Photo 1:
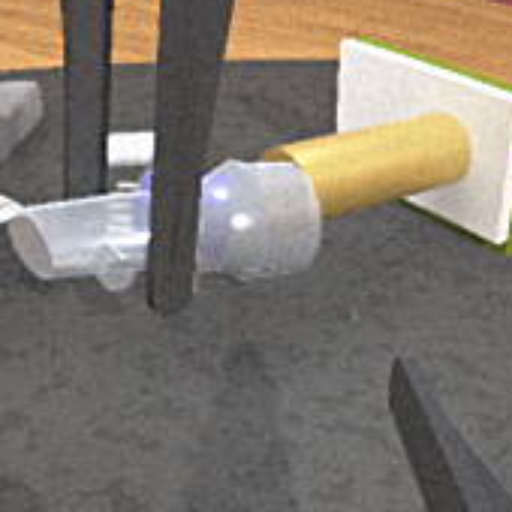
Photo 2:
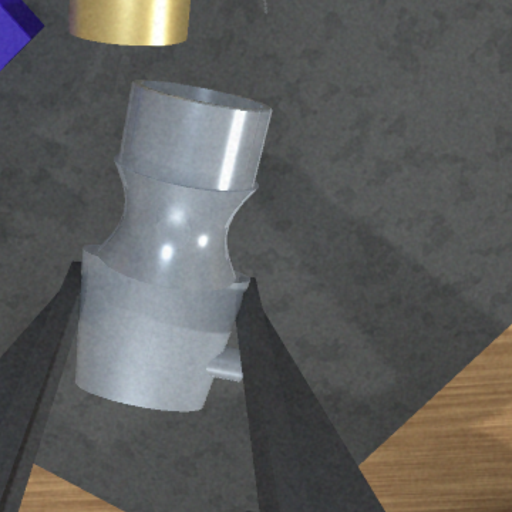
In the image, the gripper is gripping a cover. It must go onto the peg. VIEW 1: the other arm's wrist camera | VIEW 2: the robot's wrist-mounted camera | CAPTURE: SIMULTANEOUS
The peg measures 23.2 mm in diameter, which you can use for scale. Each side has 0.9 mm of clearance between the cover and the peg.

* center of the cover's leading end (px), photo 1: x=288, y=218
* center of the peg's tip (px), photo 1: x=281, y=189
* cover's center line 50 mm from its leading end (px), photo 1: x=110, y=234
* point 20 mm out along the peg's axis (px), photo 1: x=222, y=205
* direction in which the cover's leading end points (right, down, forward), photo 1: [0.91, -0.16, 0.39]
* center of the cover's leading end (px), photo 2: x=202, y=94
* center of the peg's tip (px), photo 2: x=128, y=33
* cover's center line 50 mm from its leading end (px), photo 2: x=155, y=317
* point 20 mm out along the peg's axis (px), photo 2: x=122, y=133
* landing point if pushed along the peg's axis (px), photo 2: x=208, y=39
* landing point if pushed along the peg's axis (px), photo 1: x=319, y=209
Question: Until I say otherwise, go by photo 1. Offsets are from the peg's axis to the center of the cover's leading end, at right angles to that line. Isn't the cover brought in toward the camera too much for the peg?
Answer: Yes
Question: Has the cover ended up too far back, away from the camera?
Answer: No
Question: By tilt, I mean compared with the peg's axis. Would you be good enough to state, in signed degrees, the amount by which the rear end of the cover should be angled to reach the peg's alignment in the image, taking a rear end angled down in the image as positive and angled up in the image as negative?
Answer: +9°
